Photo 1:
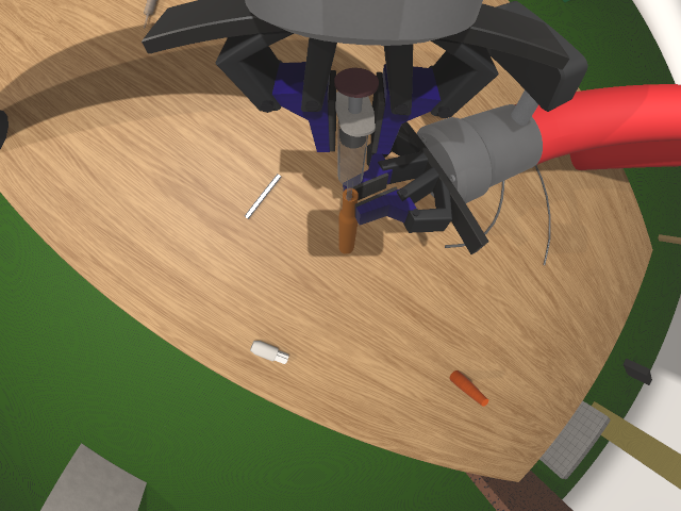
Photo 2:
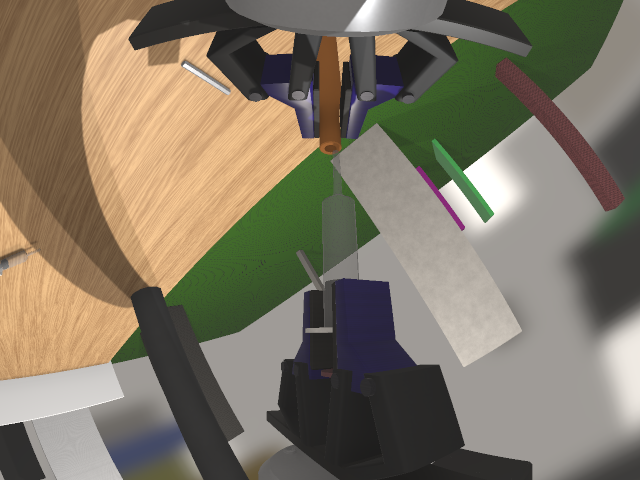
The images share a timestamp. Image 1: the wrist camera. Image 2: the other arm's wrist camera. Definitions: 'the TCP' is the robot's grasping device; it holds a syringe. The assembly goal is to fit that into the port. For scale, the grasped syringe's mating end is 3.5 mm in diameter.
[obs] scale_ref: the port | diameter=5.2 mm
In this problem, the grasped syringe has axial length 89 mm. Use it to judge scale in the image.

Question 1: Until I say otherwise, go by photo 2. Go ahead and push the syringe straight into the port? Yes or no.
No. Move the syringe 2.2 mm to the left and 2.4 mm nearer to the camera. Then guide it straight in.
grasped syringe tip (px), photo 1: (348, 198)
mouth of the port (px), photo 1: (350, 194)
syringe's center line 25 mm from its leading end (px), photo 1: (350, 176)
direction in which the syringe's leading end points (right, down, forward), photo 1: [-0.01, 0.30, 0.95]
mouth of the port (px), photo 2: (330, 148)
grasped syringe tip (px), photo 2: (335, 152)
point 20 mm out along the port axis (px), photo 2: (332, 188)
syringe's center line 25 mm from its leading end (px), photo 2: (338, 202)
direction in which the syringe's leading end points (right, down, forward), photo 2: [-0.01, -0.94, 0.33]
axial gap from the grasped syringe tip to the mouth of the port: 0.2 mm
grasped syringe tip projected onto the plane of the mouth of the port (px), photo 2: (335, 151)
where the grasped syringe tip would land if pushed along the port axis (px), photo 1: (348, 199)
